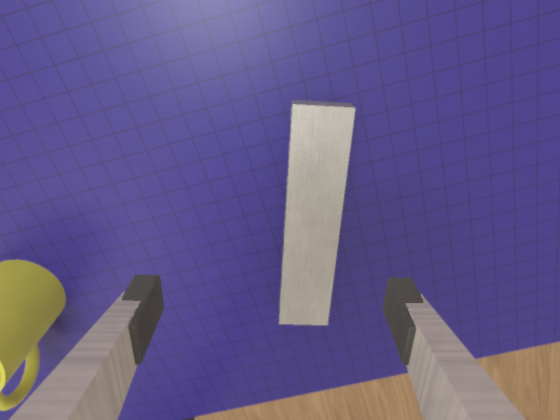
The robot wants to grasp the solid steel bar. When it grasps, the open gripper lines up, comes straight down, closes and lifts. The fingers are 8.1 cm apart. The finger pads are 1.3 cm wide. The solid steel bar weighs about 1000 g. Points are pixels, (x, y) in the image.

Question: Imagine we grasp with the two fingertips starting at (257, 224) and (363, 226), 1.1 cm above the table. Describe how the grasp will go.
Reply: It's held firmly, and lifts cleanly.
